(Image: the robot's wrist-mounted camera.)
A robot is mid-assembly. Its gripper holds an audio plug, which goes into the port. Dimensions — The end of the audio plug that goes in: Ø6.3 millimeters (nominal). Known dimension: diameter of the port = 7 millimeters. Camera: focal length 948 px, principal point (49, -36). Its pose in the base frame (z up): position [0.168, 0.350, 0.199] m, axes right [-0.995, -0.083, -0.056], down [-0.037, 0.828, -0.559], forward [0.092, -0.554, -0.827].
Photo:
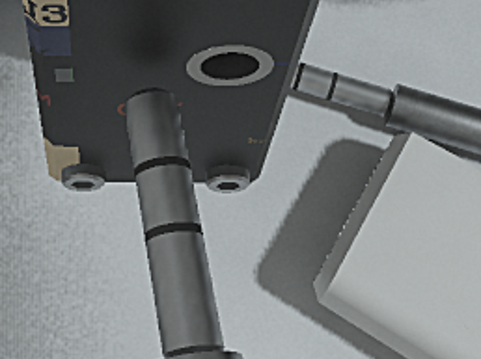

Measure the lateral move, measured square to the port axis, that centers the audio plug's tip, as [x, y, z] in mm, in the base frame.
[-9.4, -0.5, 2.5]
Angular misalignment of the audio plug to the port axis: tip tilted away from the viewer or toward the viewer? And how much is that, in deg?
1° toward
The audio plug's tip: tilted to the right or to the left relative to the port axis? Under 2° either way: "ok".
Left
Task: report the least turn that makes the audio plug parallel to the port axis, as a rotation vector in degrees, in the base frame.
[1, 0, -7]
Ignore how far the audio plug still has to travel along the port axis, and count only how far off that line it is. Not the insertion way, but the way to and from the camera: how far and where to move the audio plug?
2 mm closer to the camera
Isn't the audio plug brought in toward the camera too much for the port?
No
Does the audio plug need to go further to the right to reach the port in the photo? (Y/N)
Y
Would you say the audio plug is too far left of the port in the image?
Yes
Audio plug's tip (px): (149, 96)
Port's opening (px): (229, 66)
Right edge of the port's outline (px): (259, 64)
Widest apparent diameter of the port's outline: 60 px
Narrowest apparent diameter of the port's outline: 27 px
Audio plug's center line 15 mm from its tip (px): (170, 218)
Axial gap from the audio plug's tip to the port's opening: 3 mm
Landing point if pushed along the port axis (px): (148, 75)
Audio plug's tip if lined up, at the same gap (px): (231, 86)
